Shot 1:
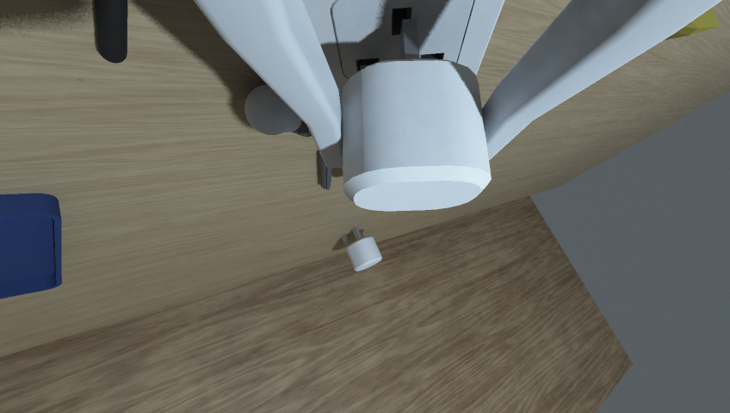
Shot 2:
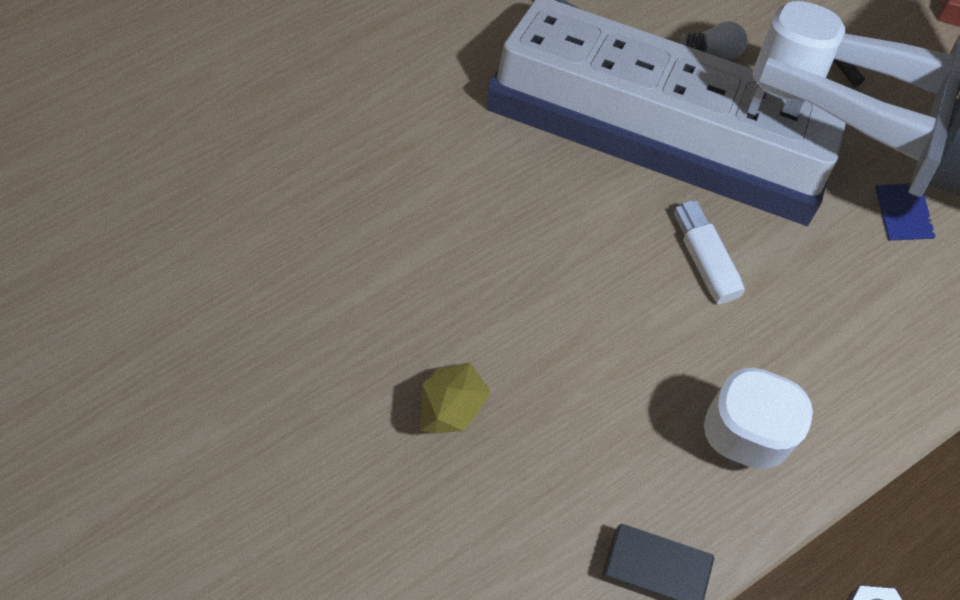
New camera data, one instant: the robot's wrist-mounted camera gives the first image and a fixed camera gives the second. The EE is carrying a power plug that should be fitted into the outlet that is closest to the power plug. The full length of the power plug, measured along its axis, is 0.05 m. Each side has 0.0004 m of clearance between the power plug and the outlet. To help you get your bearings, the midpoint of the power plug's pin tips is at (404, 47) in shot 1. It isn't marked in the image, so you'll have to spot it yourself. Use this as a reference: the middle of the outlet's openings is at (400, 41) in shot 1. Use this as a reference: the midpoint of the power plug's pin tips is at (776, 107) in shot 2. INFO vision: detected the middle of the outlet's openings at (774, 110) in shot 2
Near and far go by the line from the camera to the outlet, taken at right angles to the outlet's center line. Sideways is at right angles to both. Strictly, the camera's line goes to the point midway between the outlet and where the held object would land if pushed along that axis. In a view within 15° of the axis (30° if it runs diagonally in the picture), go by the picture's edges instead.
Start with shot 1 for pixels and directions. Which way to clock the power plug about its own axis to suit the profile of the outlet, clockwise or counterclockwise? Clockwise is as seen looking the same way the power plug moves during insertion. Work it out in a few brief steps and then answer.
Across its tip, its midline runs from (359, 48) to (448, 46)
Matched to the outlet, that would run from (359, 50) to (449, 44)
So it's rolled about 4° clockwise
Answer: counterclockwise
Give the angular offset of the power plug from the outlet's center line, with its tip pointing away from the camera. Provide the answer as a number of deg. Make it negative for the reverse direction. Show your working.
Tip at (404, 47)
30 mm back along its center line: (410, 133)
If it were straight, that would be at (412, 132)
The difference has a component of 1.2 px away from the camera
At about 1.67 px/mm, that's 1.2 / 1.67 = 0.7 mm
Its back end leans asin(0.7 / 30) = 1° that way, so its tip points towards the camera
Answer: -1
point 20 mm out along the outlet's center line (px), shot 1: (405, 95)
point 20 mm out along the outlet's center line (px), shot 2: (789, 77)
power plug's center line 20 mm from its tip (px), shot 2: (789, 73)
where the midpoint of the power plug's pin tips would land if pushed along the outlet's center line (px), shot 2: (774, 111)
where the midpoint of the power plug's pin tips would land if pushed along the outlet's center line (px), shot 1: (403, 41)
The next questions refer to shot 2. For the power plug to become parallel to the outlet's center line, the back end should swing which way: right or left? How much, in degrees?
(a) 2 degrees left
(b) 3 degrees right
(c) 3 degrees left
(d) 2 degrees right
d
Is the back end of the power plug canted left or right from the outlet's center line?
left
